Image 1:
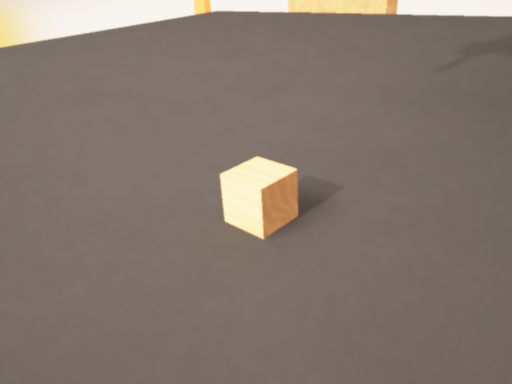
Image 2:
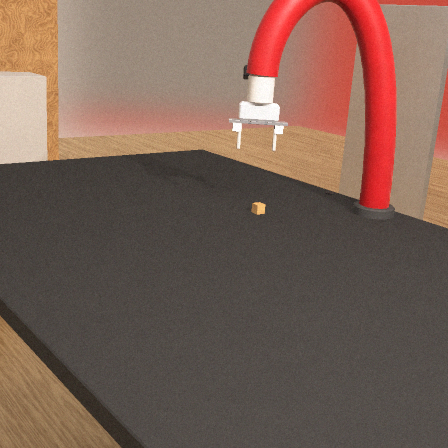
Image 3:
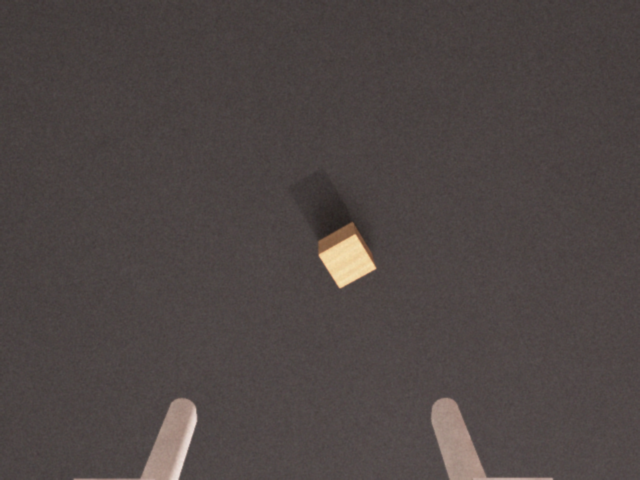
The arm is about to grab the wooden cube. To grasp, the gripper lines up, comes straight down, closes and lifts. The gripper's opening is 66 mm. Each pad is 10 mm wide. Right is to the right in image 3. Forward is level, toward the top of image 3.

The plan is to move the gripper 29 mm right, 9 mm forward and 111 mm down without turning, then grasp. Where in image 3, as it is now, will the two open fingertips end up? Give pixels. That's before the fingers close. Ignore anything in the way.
[306, 247] and [447, 247]

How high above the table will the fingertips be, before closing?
24 mm

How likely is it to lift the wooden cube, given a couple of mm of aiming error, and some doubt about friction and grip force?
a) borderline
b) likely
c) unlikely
c
